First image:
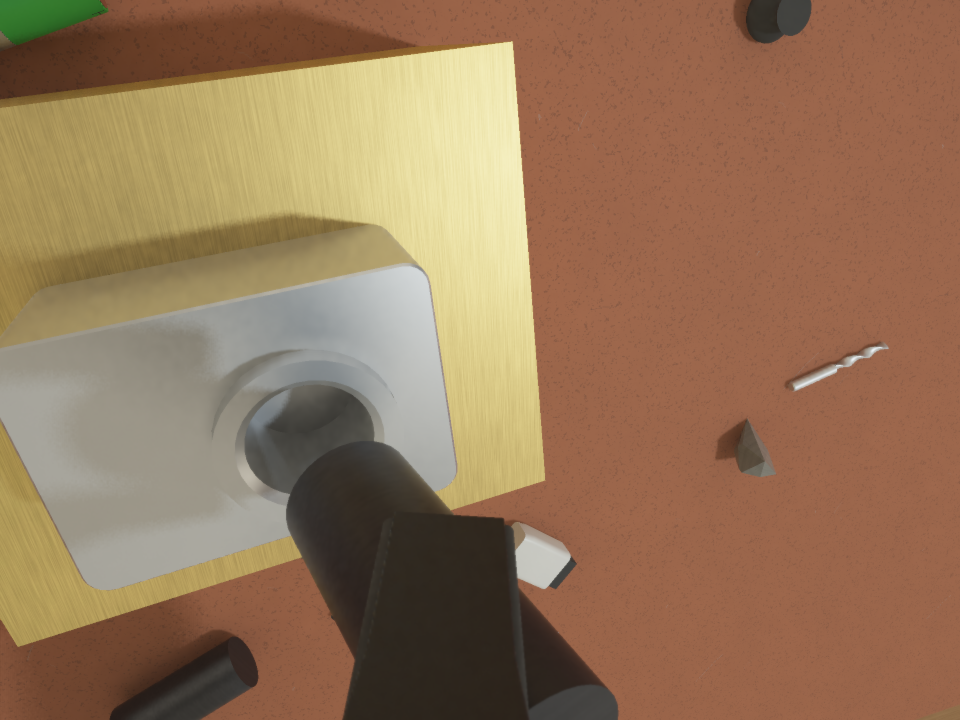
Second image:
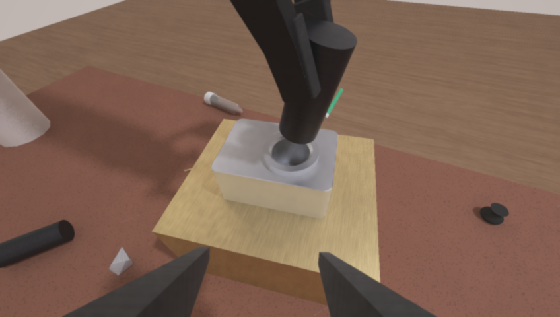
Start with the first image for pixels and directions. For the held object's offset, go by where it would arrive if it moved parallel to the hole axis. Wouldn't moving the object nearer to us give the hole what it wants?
Yes
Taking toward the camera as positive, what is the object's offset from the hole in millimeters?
-1.0 mm
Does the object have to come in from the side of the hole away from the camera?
Yes
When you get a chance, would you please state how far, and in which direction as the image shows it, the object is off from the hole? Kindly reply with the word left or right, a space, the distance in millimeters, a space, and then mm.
right 5.2 mm
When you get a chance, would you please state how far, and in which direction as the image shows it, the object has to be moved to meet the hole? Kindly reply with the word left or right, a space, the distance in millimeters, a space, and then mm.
left 5.2 mm
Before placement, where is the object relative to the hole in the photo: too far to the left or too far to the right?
It's too far to the right.
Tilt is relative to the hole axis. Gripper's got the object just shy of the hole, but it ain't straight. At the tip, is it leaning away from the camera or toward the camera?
Toward
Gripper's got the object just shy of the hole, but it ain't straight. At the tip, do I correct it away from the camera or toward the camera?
Away
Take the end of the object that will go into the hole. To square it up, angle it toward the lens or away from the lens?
Away from the lens
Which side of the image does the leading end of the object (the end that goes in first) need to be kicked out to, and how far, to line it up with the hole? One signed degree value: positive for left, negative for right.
-12°
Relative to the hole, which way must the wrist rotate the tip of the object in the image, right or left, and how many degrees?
Right, 12 degrees
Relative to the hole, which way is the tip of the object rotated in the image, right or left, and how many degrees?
Left, 12 degrees
